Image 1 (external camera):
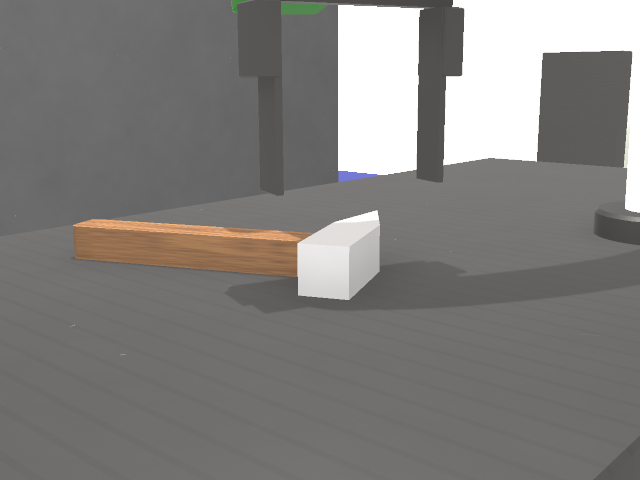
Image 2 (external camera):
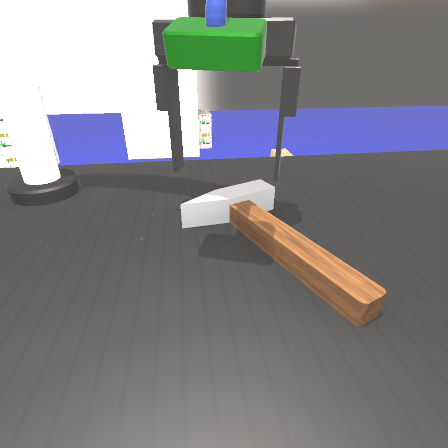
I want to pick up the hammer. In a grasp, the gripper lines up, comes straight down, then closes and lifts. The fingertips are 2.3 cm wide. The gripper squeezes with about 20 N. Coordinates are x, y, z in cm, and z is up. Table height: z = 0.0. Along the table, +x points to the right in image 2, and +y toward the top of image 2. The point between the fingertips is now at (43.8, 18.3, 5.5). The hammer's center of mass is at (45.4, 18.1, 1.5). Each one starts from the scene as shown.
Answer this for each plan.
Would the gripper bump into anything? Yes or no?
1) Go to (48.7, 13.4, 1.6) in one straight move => Yes
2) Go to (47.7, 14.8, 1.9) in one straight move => Yes
